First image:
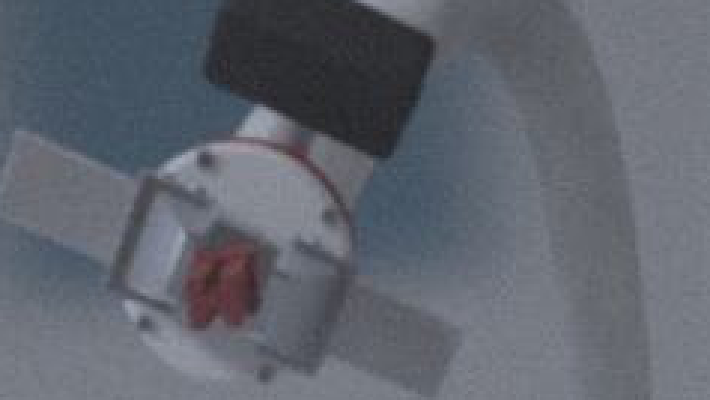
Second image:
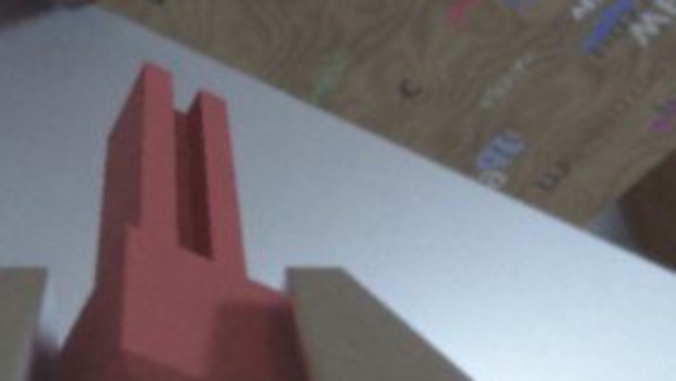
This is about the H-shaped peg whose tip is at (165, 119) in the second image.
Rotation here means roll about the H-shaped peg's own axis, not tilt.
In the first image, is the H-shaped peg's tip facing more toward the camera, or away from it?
Toward

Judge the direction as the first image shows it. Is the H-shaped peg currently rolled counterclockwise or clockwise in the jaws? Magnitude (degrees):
Counterclockwise, 27 degrees
